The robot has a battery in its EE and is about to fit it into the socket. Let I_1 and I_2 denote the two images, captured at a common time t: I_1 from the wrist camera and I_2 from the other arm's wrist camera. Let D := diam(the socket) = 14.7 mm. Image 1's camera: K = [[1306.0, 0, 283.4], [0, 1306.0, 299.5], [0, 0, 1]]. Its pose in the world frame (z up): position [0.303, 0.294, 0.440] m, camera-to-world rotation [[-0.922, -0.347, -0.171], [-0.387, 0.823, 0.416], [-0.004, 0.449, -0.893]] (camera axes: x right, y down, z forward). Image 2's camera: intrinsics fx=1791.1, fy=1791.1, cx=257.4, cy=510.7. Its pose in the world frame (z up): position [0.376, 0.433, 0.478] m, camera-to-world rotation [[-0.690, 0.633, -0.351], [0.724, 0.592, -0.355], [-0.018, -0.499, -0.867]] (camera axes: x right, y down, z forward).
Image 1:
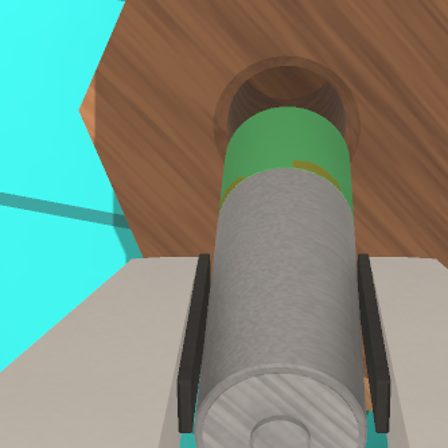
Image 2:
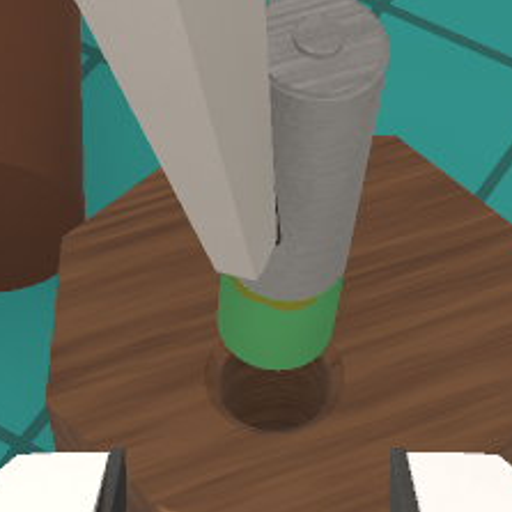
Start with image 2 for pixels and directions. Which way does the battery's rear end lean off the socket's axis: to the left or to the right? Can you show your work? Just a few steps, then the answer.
Tip at (274, 322)
50 mm back along its center line: (317, 41)
If it were straight, that would be at (270, 22)
The difference has a component of 47.4 px to the right
At about 10.18 px/mm, that's 47.4 / 10.18 = 4.7 mm
Its rear end leans asin(4.7 / 50) = 5° that way, so its tip points to the left
=> Right

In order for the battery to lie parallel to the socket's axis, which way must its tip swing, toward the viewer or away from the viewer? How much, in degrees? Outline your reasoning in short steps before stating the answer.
If it were straight, the battery would be seen about 36° from end-on
It's seen about 34° from end-on
Its rear end leans 36 - 34 = 2° toward the viewer, so its tip points away from the viewer
=> 2° toward

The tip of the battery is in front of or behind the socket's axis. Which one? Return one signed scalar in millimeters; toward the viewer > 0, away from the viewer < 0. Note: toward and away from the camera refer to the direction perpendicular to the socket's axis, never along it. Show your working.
Image 2: tip at (274, 322), socket at (274, 375)
Image 1: tip at (287, 162), socket at (286, 128)
Let g be the gap along the axis, d the offset away from image 2's camera, and s the offset to the right in image 2
s ≈ 0.1 mm
In image 2 it looks 6.5 mm out along the axis: 0.56 g + 0.83 d = 6.5
In image 1 it looks 0.1 mm across the axis (right is positive): 0.93 d + 0.37 s = 0.1
Solving: g = 11.5 mm, d = 0.1 mm
=> -0.1
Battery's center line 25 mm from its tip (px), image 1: (284, 277)
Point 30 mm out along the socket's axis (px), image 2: (271, 226)
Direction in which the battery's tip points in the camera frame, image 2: [-0.08, 0.46, 0.89]
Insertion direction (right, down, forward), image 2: [0.02, 0.50, 0.87]
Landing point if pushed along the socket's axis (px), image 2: (275, 375)
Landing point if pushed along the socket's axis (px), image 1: (287, 129)

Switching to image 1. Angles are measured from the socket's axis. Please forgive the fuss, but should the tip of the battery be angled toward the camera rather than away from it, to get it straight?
No

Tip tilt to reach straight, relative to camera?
6° away from the camera.

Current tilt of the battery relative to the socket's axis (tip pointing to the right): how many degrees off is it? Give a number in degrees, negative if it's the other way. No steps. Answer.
1
